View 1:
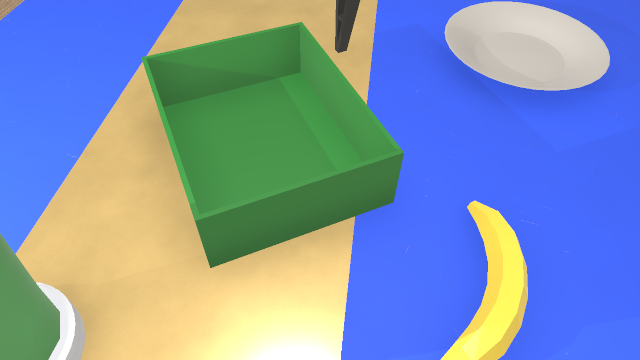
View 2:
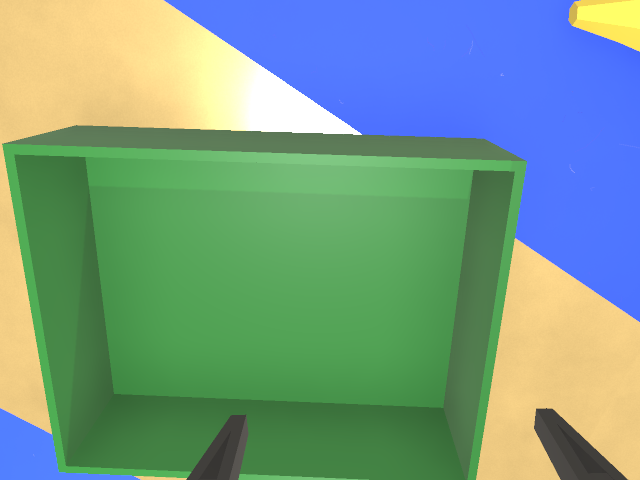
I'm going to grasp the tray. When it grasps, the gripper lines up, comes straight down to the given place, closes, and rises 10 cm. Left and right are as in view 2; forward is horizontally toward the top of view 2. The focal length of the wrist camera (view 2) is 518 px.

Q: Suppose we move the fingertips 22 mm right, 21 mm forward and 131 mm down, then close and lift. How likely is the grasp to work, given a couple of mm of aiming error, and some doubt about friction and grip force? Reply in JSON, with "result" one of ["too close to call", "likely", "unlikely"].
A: {"result": "too close to call"}

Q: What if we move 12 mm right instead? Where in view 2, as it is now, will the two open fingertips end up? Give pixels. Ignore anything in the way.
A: [296, 424] and [586, 418]

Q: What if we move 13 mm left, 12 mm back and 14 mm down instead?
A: [211, 426] and [463, 421]

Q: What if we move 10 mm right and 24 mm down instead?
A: [295, 370] and [540, 364]

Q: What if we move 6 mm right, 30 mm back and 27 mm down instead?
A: [284, 447] and [510, 443]

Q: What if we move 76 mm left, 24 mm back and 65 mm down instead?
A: [82, 361] and [263, 356]
